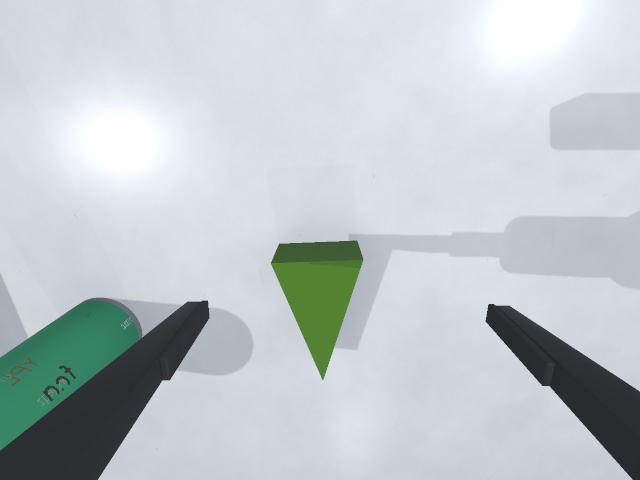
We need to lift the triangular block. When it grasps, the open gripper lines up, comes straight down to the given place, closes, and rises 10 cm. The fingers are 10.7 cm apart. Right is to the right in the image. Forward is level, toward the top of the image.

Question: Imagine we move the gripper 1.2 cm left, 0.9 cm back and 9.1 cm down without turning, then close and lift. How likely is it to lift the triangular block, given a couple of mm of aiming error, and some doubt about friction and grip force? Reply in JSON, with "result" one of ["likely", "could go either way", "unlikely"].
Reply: {"result": "likely"}

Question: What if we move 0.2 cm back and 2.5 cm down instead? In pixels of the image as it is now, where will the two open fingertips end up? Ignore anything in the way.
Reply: (227, 286) and (460, 289)

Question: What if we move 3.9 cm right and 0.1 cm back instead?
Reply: (309, 310) and (587, 314)

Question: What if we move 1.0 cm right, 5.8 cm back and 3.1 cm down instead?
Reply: (256, 381) and (462, 384)

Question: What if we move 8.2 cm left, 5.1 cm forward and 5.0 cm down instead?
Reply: (64, 164) and (283, 167)

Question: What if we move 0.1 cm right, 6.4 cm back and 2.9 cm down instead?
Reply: (240, 392) and (445, 395)

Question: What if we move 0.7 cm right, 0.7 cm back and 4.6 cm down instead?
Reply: (251, 278) and (456, 281)

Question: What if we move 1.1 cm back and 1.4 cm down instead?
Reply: (221, 315) and (468, 318)
